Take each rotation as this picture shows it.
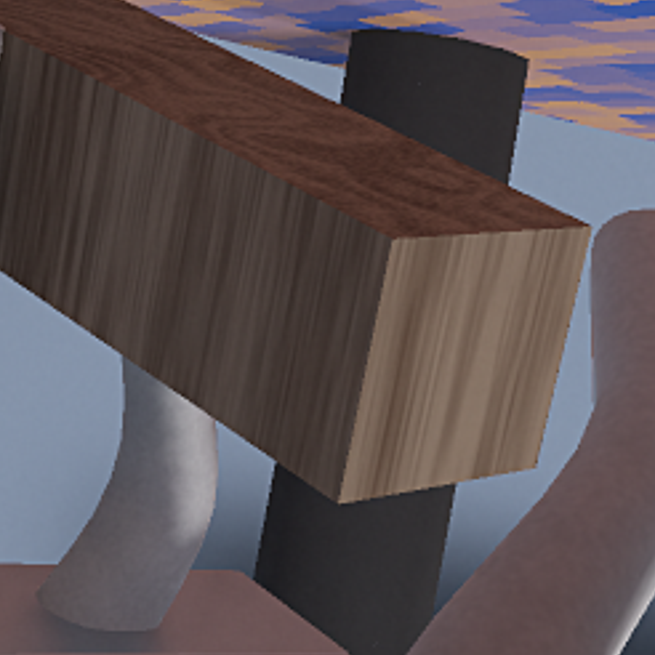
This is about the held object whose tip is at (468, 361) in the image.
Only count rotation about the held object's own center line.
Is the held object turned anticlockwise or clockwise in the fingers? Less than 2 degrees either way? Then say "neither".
anticlockwise
